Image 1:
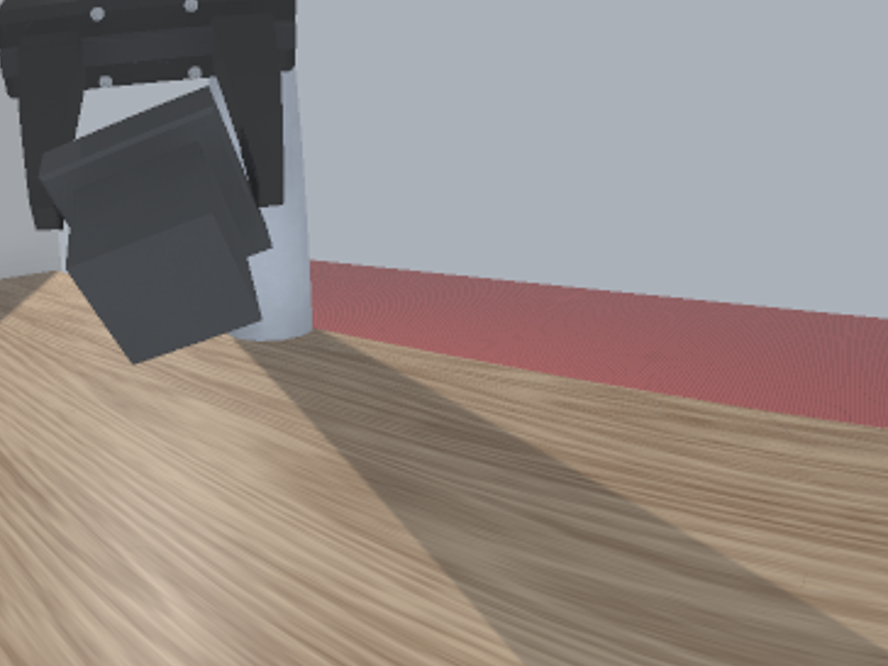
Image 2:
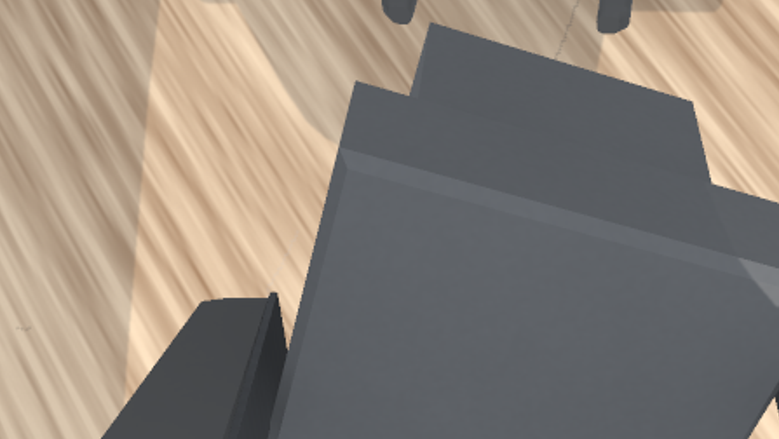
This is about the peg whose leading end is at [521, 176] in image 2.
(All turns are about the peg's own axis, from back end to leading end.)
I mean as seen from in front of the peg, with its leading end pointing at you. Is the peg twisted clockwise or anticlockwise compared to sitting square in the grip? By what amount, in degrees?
18° anticlockwise
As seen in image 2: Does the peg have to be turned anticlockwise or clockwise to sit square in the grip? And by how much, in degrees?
18° anticlockwise
